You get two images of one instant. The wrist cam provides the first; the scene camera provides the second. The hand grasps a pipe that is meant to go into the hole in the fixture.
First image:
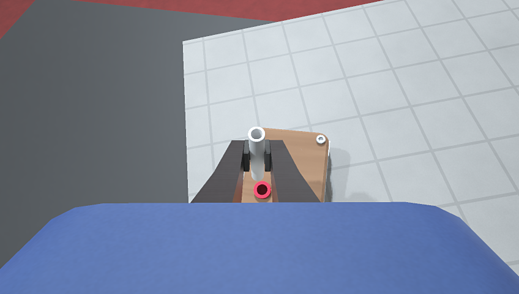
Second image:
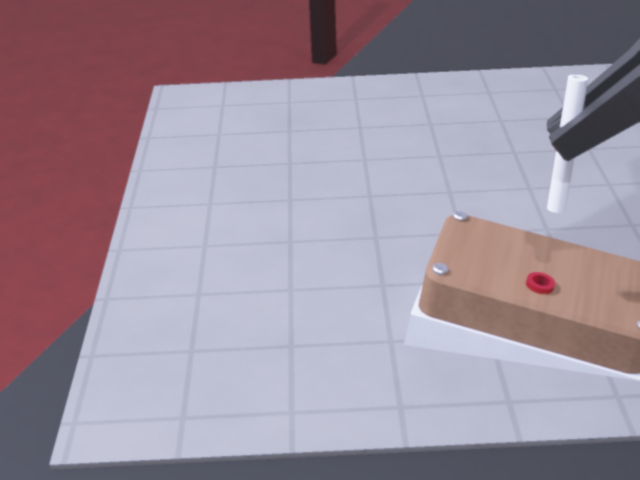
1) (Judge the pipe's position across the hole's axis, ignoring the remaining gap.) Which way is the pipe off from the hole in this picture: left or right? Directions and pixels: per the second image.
left
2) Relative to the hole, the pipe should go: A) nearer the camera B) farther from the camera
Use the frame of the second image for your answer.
A
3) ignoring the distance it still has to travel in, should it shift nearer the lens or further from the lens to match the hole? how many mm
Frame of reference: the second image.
nearer the lens, 1 mm
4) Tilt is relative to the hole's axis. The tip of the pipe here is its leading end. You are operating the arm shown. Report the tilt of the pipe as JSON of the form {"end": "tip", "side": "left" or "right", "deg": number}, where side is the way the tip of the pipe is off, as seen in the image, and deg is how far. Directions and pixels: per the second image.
{"end": "tip", "side": "right", "deg": 7}
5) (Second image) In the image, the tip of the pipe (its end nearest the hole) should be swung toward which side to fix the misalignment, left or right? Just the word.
left
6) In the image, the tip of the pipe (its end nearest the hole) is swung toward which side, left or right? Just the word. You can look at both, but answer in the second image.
right
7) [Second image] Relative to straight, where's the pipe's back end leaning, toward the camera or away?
It's leaning away from the camera.
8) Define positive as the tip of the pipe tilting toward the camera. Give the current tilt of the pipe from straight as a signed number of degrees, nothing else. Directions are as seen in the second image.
7
